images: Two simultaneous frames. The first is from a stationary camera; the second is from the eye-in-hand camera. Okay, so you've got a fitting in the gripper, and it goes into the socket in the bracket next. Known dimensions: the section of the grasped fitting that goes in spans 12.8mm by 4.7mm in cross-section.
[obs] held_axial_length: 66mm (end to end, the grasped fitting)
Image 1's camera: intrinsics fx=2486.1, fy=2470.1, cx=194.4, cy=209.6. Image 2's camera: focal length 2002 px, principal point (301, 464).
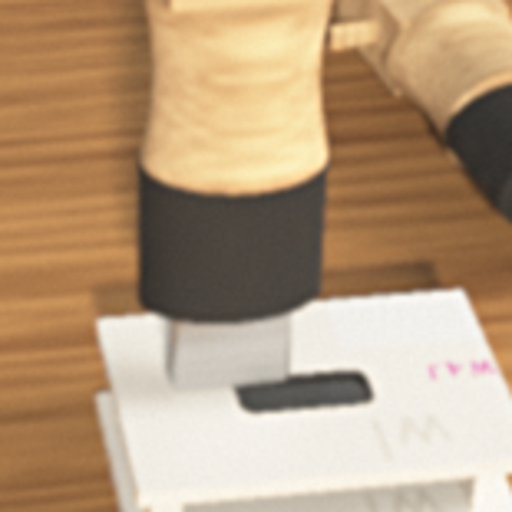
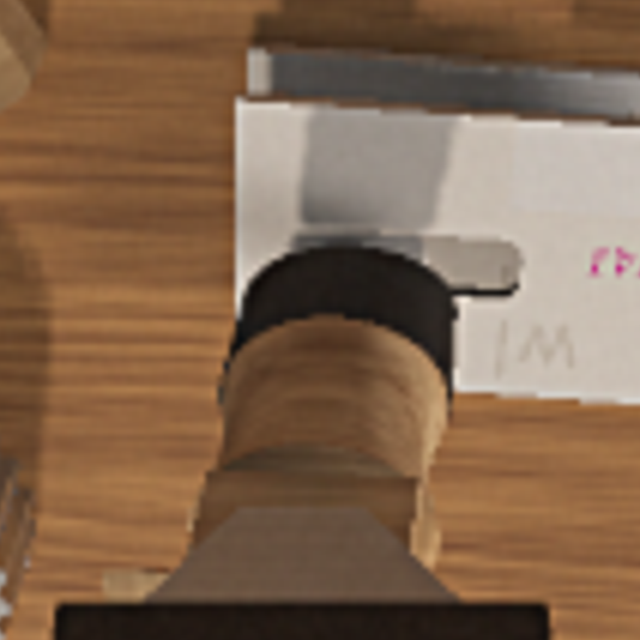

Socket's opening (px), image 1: (304, 391)
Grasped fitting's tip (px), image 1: (227, 374)
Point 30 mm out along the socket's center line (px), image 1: (319, 149)
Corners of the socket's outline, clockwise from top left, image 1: (230, 378), (364, 367), (378, 404), (241, 416)
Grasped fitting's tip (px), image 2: (357, 254)
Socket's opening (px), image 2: (442, 265)
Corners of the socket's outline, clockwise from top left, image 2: (366, 230), (523, 241), (517, 300), (363, 289)
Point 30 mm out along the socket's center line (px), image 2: (426, 455)
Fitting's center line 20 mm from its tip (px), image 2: (340, 363)
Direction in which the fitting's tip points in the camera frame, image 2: [0.10, -0.55, 0.83]
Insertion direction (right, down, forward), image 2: [0.10, -0.60, 0.80]
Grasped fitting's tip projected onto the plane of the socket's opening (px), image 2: (358, 244)
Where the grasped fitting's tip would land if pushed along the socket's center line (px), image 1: (226, 388)

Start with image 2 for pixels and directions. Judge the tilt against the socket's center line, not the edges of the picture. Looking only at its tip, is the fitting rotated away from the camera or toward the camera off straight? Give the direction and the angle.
Away from the camera, 4°

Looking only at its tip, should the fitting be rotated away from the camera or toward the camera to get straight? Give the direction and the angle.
Toward the camera, 4°

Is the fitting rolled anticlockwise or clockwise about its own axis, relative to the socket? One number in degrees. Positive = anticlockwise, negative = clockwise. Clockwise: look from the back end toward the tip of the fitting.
3

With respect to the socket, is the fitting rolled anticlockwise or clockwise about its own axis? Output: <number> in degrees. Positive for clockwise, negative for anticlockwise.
-3

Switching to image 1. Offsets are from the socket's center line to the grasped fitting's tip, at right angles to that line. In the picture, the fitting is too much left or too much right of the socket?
Too much left

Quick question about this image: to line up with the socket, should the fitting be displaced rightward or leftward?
It should be displaced rightward.
